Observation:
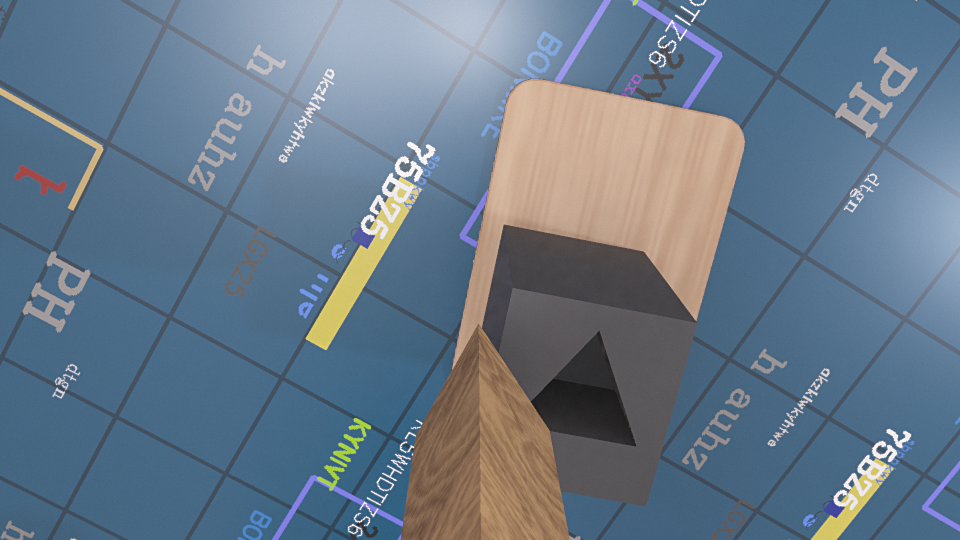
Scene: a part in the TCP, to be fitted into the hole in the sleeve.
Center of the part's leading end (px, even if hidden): (481, 395)
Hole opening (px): (581, 401)
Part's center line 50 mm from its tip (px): (483, 507)
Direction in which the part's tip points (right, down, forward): [0.00, -0.27, 0.96]
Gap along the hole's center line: 7.5 mm
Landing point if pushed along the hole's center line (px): (481, 382)
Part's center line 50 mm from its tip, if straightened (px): (483, 507)
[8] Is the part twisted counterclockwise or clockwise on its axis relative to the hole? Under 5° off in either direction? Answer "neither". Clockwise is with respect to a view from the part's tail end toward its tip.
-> Counterclockwise
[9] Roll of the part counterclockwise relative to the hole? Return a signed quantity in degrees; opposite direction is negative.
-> +13.3
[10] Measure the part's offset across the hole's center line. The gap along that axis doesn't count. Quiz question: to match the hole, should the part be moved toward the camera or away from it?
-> Away from it
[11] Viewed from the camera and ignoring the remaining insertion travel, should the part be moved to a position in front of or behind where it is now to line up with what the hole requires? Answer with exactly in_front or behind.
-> behind
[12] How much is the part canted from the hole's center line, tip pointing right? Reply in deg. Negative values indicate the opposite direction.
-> 0.0
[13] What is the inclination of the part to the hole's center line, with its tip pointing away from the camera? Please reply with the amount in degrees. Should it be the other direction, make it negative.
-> 0.0
